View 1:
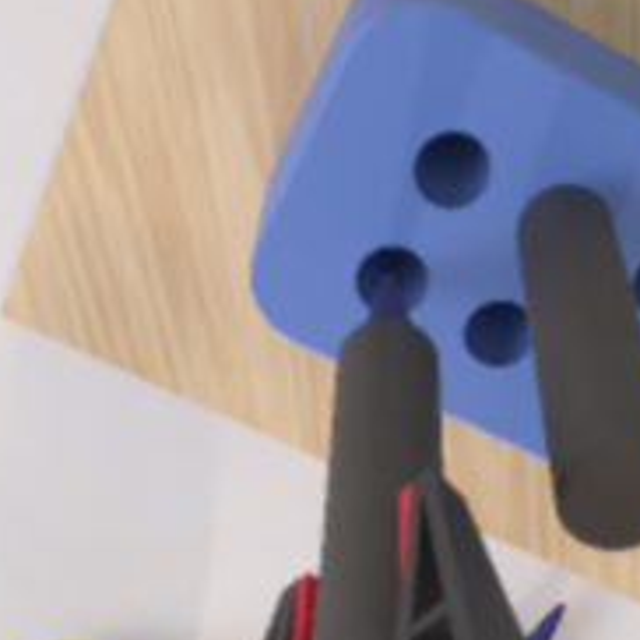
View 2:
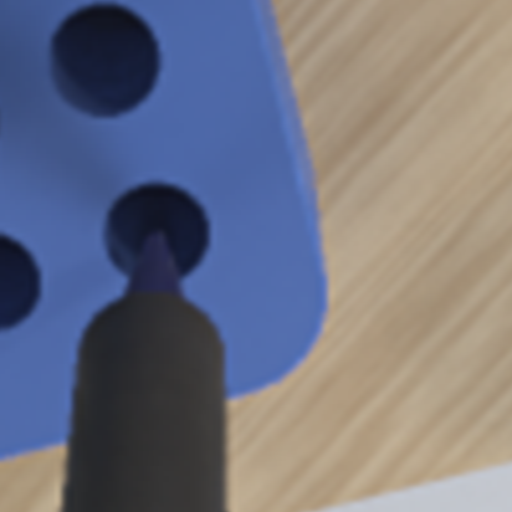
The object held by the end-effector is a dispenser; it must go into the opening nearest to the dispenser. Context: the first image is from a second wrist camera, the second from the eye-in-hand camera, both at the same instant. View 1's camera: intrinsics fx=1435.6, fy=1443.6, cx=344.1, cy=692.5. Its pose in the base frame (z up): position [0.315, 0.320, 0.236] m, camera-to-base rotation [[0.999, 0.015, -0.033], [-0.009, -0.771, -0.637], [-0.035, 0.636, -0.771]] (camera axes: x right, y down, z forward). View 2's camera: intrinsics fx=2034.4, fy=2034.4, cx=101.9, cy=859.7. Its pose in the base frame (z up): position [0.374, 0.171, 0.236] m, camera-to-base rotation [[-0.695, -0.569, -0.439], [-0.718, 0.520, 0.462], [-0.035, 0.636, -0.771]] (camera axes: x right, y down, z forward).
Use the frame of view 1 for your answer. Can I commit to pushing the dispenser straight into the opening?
Yes. It's lined up and straight, so guide it straight in.
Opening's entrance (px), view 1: (392, 281)
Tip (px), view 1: (389, 279)
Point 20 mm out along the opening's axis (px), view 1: (390, 342)
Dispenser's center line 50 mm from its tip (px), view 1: (386, 449)
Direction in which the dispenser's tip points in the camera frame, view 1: [0.03, -0.63, 0.77]
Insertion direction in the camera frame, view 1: [0.03, -0.64, 0.77]
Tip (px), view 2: (156, 240)
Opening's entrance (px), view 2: (156, 234)
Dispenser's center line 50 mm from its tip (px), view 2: (146, 477)
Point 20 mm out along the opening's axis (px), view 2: (153, 318)
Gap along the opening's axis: 0.2 mm
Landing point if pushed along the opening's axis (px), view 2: (156, 240)
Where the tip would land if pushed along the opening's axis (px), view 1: (389, 278)
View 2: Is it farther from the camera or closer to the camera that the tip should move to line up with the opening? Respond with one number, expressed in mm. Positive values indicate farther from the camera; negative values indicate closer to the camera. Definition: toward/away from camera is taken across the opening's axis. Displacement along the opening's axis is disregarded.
-0.6
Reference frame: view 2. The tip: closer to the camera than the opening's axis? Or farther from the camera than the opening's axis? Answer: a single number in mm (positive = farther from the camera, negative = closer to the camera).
0.6
